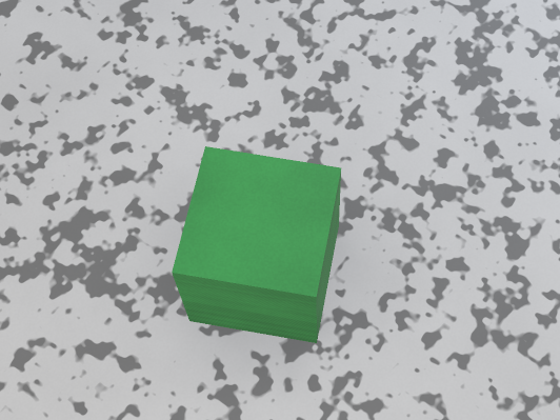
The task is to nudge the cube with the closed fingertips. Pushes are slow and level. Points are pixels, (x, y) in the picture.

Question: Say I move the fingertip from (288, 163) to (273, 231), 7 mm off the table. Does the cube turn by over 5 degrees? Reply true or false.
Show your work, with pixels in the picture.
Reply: In the picture, it goes mostly down.
The center of mass is at (262, 247). Projected to the push's height, it's at (264, 265).
The push's line passes through the center of mass.
Pushing down, through the center of mass, slides it with almost no turn.
Answer: false
